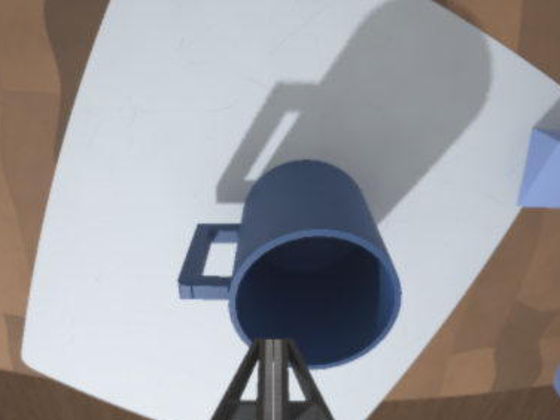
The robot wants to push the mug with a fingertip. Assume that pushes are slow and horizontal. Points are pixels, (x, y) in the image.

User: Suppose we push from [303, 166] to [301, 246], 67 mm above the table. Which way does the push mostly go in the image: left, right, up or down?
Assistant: down

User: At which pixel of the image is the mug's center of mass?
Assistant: [298, 250]

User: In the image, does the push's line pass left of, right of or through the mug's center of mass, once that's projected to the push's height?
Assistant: Through it

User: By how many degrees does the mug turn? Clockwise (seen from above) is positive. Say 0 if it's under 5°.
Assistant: 0
